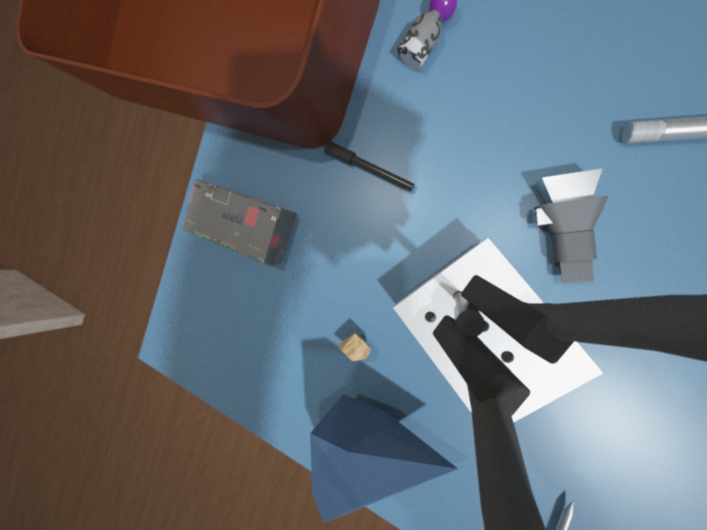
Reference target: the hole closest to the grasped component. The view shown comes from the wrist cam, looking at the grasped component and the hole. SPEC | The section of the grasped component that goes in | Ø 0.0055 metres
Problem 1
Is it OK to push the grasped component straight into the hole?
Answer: Yes. It's lined up and straight, so slide it straight in.
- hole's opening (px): (459, 296)
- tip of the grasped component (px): (459, 297)
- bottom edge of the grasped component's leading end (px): (459, 302)
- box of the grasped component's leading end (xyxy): [454, 292, 464, 302]
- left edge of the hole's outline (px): (453, 296)
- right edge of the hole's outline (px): (465, 296)
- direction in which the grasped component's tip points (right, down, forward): [0.28, -0.02, 0.96]
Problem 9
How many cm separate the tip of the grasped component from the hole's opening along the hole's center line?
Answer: Unclear from nearly end-on: roughly 0.00 to 1.00 cm. A look from the side would help.
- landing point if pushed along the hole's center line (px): (459, 296)
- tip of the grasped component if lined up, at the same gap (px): (459, 297)
